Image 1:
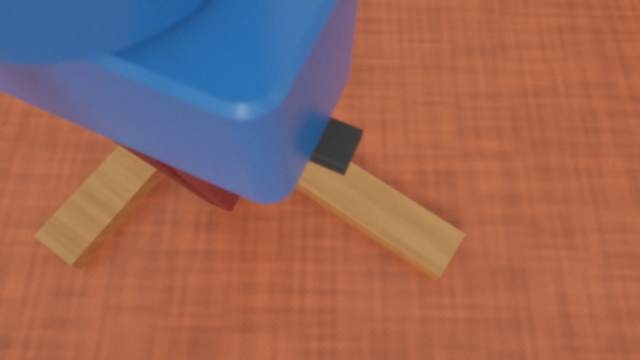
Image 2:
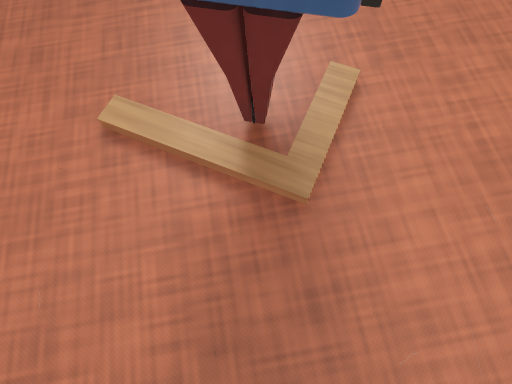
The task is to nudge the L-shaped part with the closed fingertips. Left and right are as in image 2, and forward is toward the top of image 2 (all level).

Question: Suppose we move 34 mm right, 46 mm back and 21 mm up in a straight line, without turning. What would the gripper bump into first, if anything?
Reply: Nothing
